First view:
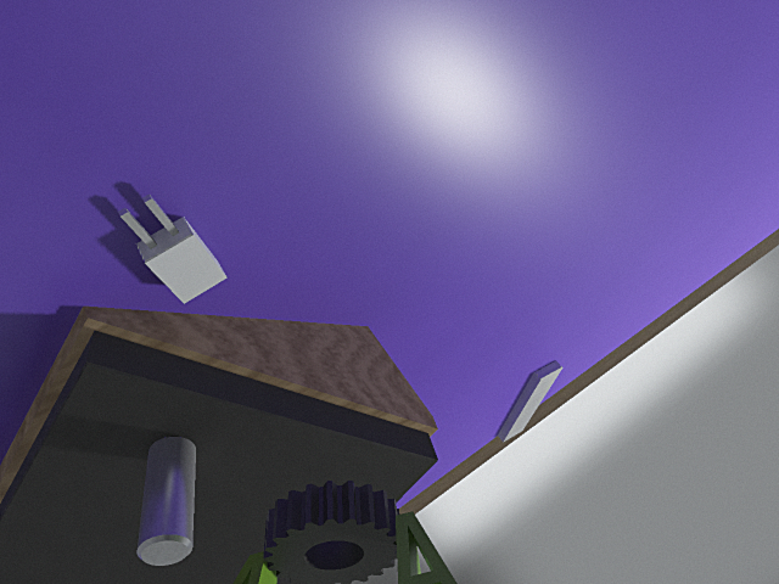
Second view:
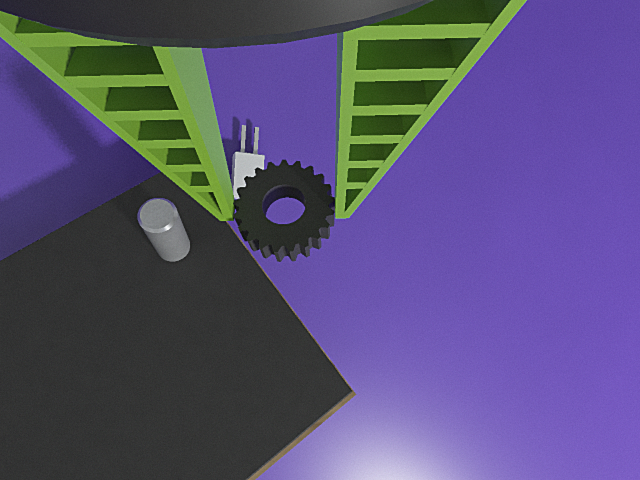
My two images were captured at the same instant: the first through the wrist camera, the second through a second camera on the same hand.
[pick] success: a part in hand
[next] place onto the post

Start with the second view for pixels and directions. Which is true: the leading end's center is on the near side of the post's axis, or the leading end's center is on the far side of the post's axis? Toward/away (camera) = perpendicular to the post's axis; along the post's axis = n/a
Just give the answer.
near side

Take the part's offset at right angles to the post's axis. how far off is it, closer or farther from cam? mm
closer, 9.7 mm

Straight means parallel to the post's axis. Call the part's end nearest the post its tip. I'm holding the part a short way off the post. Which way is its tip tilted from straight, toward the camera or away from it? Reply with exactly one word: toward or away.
toward

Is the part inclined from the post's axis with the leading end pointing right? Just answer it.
yes

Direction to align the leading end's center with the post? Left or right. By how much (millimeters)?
left, 33.2 mm

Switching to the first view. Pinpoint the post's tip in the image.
[164, 553]

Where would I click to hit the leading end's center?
[333, 518]

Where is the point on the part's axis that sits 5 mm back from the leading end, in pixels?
[334, 543]

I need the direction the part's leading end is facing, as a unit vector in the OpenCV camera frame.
[-0.10, -0.62, 0.77]

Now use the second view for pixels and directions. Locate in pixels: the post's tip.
[156, 213]

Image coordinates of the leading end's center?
[286, 216]

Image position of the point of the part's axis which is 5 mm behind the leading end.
[284, 208]

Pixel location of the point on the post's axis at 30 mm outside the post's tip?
[127, 155]

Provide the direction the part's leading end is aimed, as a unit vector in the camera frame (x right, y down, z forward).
[0.03, 0.36, 0.93]

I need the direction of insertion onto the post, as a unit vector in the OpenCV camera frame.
[-0.12, 0.35, 0.93]

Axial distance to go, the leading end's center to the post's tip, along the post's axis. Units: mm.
5.5 mm

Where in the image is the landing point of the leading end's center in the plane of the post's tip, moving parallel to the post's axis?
[285, 224]

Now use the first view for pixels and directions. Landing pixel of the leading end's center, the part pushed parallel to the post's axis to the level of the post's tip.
[329, 493]
